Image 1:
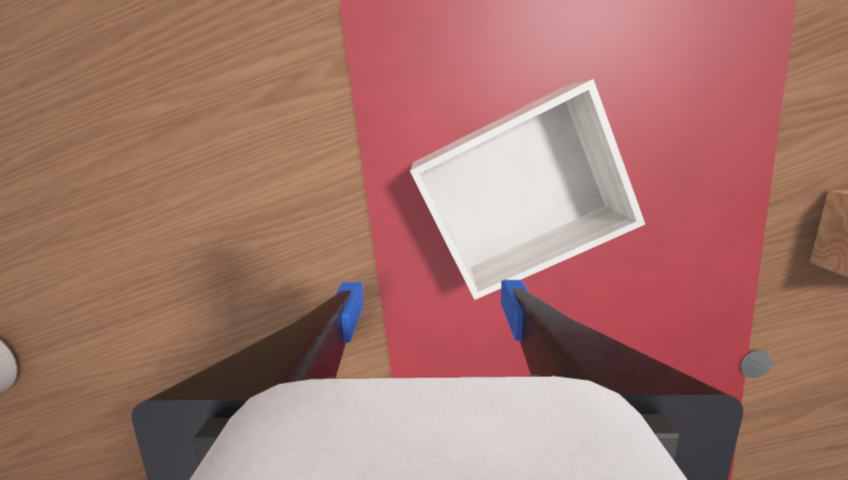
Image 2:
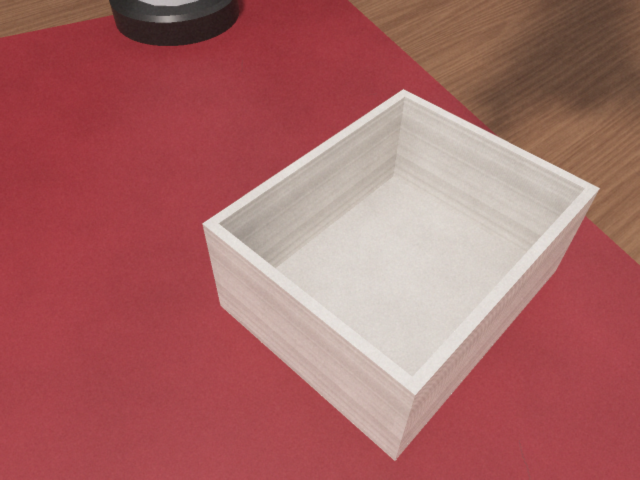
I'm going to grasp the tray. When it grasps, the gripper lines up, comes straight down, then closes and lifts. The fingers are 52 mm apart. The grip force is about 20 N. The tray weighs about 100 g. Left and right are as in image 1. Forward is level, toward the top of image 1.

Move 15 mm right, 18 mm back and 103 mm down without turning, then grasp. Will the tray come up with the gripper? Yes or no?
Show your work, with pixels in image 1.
Open fingertips: (412, 253) and (495, 252)
Their height above the table: 58 mm
Way in: clear.
Between the pads: nothing. They close 6 mm short of it.
Answer: No
